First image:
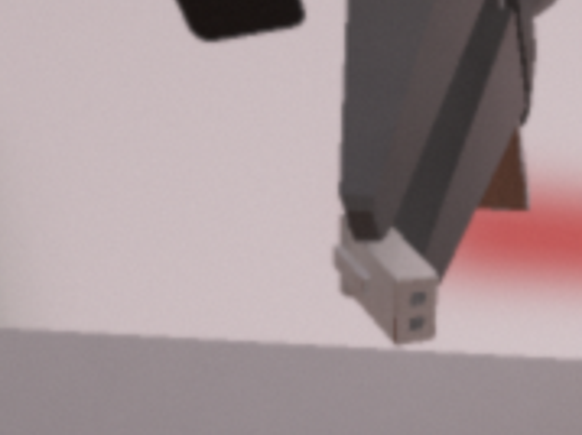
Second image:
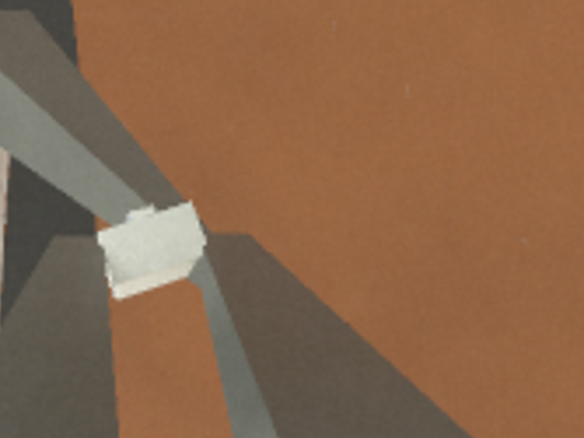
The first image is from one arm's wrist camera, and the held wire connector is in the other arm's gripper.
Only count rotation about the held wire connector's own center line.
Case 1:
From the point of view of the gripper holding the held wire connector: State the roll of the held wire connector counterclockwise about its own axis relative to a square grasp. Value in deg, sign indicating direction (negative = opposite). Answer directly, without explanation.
17
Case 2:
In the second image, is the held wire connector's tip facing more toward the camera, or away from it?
away
